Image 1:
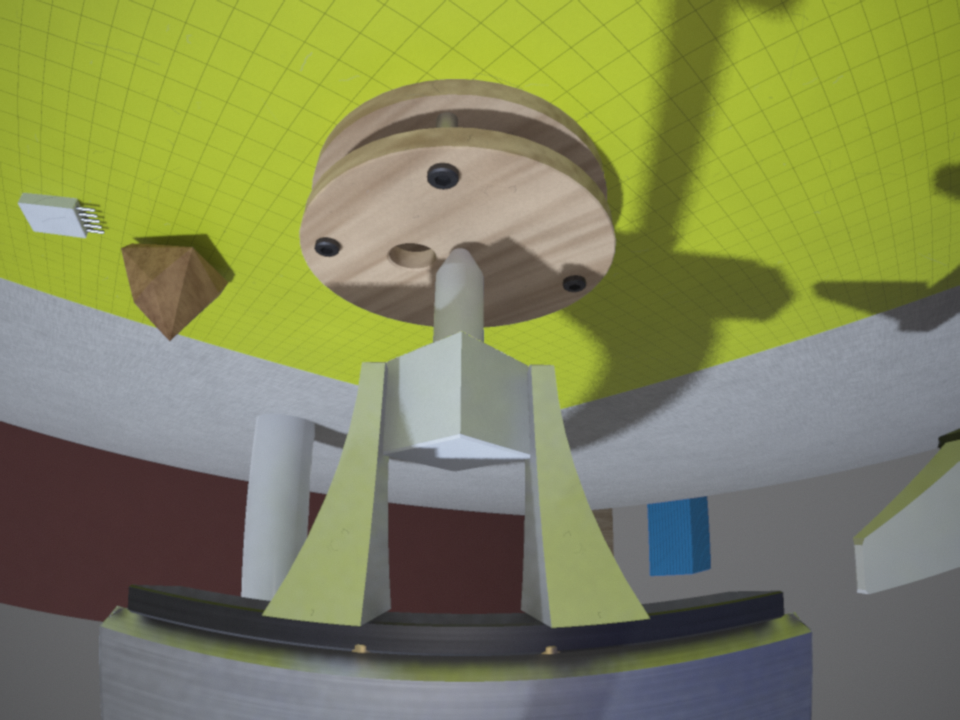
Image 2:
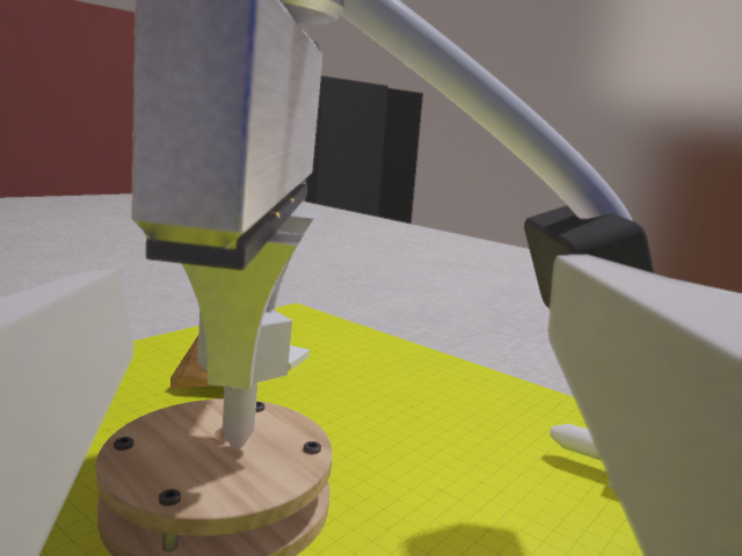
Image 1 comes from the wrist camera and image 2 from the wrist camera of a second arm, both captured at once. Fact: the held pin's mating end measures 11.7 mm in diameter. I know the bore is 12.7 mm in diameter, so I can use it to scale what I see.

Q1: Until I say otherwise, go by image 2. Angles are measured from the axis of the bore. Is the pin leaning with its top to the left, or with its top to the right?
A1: Top to the right

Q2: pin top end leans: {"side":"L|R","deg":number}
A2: {"side":"R","deg":2}

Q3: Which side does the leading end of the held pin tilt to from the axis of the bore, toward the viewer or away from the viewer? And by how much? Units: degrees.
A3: Away, 1°

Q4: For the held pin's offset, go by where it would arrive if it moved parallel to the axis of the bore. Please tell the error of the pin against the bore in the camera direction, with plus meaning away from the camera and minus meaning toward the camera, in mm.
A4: -13.5 mm

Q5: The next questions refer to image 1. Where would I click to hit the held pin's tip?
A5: (460, 254)

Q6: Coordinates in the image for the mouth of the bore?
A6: (412, 257)

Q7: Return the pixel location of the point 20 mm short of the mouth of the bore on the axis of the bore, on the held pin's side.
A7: (406, 325)

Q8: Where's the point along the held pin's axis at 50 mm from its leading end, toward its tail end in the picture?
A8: (456, 448)

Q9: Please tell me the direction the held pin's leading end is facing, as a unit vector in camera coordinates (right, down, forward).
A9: [0.00, -0.91, 0.41]

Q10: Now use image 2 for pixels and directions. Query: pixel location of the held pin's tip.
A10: (237, 445)

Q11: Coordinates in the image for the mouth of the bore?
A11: (230, 432)

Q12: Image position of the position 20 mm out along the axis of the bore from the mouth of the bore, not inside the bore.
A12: (231, 385)

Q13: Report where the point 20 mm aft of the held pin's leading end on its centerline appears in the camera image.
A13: (240, 396)

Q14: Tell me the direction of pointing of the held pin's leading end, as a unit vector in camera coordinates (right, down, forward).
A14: [-0.12, 0.96, 0.25]

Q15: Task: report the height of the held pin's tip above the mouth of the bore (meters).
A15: 0.0021 m

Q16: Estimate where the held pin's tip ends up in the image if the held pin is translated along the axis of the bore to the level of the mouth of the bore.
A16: (237, 450)

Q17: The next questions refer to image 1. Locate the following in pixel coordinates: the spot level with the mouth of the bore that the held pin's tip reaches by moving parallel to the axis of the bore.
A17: (460, 247)

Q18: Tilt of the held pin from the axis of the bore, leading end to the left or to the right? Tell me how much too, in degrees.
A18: 0°
